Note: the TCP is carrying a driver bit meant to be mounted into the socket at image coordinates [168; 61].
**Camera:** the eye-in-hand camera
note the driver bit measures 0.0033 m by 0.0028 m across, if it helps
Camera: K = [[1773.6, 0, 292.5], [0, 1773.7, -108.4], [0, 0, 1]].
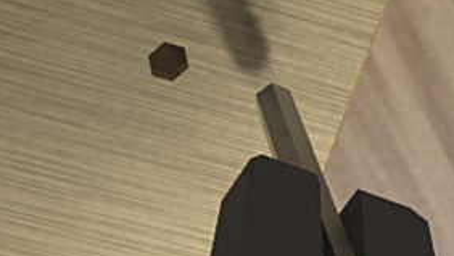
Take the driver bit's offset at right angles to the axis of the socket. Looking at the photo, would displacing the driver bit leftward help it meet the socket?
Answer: Yes
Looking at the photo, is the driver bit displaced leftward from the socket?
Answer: No
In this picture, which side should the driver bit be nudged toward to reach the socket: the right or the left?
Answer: It should be nudged toward the left.
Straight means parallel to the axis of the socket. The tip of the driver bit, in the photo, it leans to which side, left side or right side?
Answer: right
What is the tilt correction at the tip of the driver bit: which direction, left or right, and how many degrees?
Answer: Left, 2°
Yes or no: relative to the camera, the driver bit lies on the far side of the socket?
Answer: Yes
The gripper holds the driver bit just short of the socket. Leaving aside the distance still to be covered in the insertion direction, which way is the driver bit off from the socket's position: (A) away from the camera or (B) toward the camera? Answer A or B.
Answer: A
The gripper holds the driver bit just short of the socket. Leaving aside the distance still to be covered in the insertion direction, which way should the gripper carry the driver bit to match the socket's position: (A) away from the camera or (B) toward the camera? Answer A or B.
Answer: B
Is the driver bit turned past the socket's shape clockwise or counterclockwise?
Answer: clockwise
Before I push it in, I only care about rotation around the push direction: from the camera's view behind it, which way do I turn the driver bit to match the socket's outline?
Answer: Counterclockwise
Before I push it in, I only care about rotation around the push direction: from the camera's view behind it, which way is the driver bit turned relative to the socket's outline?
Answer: Clockwise
